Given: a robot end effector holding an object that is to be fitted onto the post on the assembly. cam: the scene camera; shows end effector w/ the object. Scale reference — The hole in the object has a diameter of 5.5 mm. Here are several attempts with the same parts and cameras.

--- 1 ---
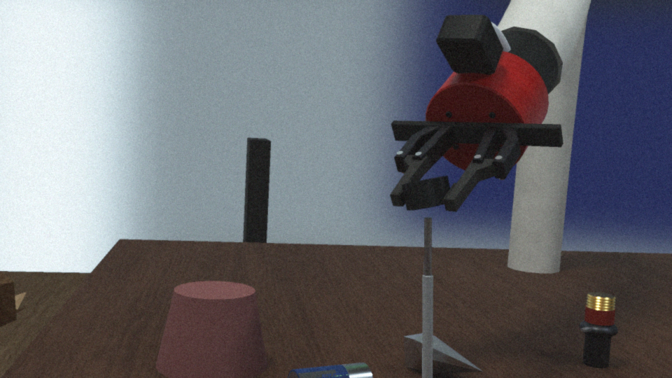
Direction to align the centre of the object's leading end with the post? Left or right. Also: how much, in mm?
Left, 1 mm

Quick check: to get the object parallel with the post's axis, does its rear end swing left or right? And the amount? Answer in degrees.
Right, 11.6°

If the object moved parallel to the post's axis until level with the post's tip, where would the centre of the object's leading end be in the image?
(429, 217)

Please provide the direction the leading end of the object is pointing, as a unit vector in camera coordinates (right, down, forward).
[0.20, 0.98, 0.02]

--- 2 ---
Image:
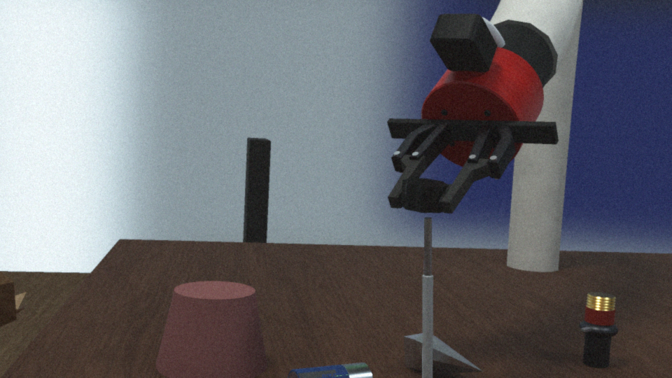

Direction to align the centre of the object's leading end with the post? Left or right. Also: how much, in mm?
Right, 3 mm

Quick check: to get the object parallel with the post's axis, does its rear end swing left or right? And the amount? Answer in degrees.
Left, 5.6°

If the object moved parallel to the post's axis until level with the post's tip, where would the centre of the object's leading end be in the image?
(422, 216)

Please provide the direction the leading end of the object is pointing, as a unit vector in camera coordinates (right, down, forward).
[-0.08, 0.98, 0.20]

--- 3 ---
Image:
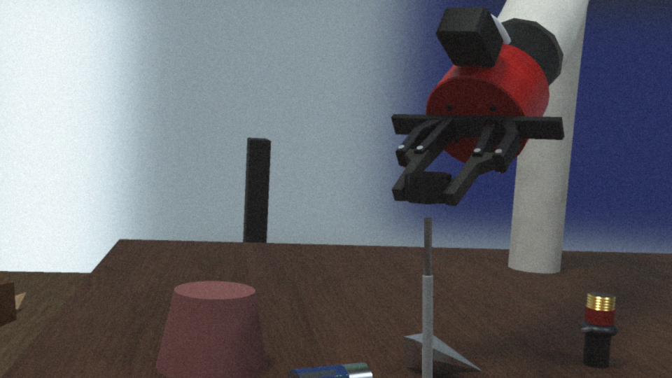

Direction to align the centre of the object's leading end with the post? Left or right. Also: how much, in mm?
0 mm

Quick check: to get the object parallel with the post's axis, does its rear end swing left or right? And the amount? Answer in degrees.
0.0°

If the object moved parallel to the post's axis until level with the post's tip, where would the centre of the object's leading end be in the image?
(428, 217)

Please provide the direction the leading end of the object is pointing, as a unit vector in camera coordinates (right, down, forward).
[0.01, 0.99, 0.15]

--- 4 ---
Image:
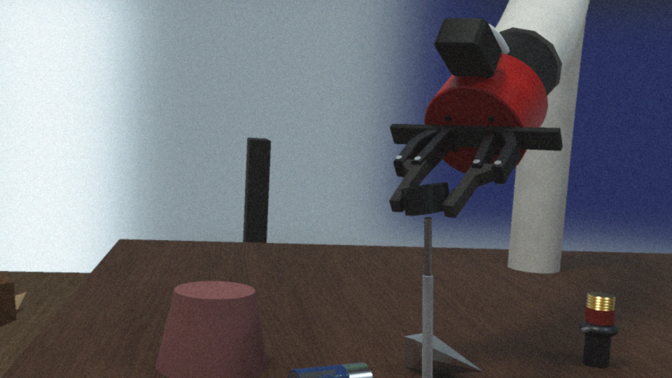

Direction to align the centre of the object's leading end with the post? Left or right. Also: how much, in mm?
0 mm

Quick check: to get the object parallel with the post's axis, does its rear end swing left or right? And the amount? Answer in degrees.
Right, 9.5°

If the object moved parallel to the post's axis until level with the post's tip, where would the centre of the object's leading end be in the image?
(428, 218)

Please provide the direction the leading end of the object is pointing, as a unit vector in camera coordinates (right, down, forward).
[0.17, 0.99, 0.04]

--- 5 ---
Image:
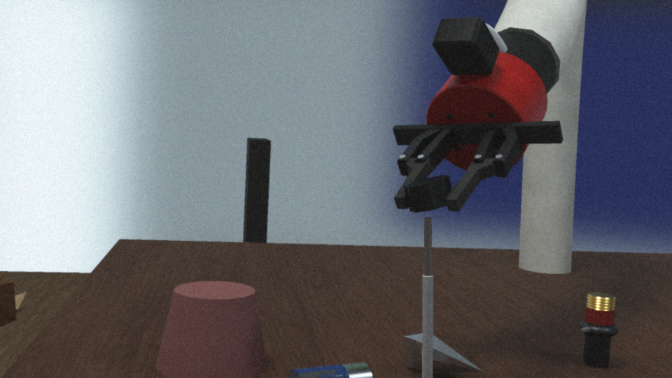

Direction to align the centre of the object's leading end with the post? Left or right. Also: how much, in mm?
Left, 3 mm

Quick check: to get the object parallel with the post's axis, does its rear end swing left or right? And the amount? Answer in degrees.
Right, 14.0°

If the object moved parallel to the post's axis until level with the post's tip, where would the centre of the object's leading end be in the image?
(432, 215)

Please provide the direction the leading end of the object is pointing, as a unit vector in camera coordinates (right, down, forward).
[0.25, 0.96, 0.11]

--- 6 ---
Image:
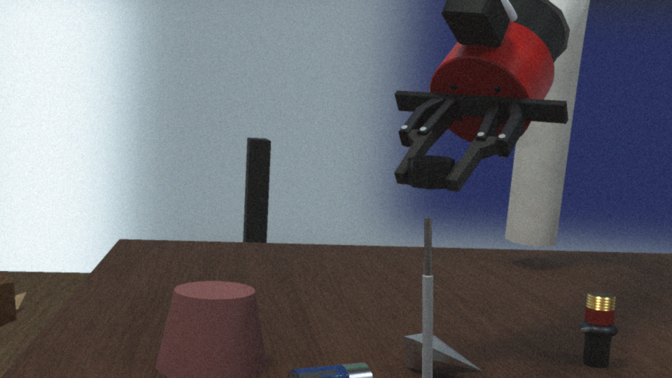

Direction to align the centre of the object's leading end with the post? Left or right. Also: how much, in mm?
Left, 2 mm

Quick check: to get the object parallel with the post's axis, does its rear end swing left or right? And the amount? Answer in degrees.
Left, 1.5°

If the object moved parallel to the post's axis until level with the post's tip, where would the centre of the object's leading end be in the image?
(430, 216)

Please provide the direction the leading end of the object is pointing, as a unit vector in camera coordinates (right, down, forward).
[-0.01, 0.98, 0.20]

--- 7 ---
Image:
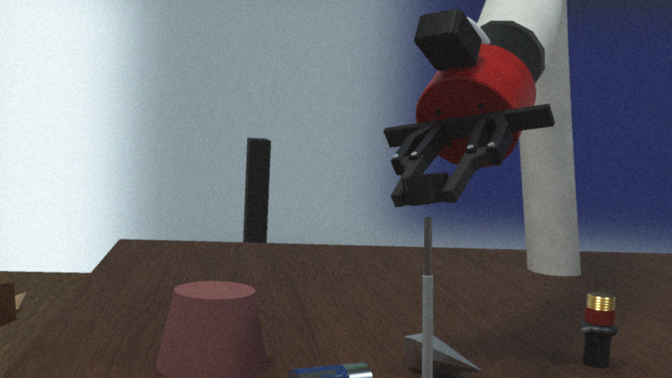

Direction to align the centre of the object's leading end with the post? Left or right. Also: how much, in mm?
0 mm

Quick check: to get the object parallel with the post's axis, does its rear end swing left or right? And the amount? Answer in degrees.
Right, 8.0°

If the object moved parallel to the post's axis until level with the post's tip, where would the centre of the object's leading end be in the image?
(428, 217)

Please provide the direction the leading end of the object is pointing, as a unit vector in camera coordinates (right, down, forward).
[0.15, 0.99, 0.07]

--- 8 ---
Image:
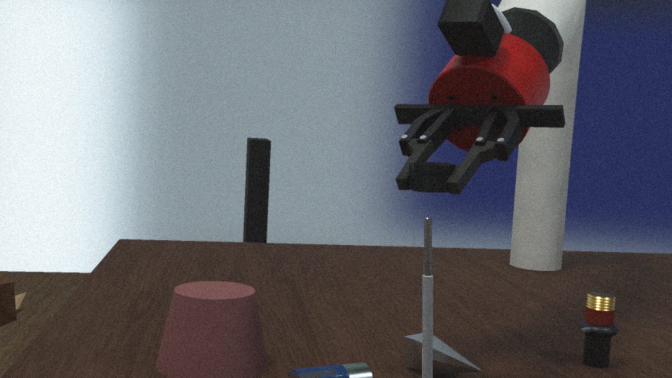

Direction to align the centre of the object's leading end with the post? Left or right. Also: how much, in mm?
Left, 2 mm

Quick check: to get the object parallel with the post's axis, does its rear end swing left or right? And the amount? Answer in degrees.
Left, 1.2°

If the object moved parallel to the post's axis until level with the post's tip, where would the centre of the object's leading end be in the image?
(431, 215)

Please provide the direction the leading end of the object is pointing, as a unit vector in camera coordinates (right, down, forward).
[-0.01, 0.99, 0.12]
